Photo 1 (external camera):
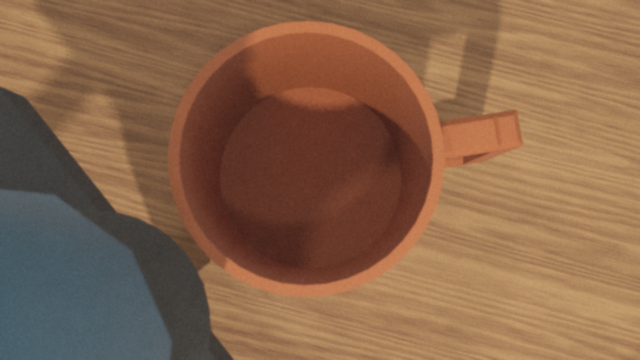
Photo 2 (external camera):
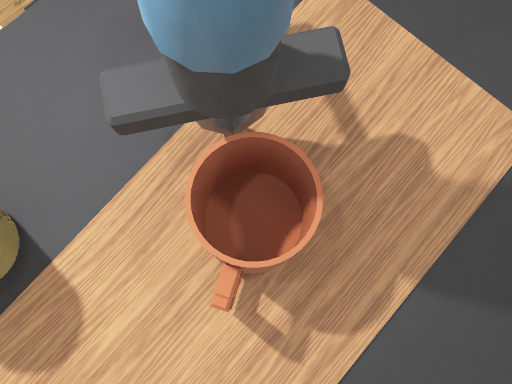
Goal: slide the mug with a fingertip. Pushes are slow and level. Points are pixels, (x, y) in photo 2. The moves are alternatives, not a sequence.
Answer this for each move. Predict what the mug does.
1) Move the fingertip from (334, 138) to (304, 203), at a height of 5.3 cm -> It slides, and turns clockwise by about 20° (seen from above).
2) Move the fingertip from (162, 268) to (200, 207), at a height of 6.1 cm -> It slides, and turns clockwise by about 25° (seen from above).
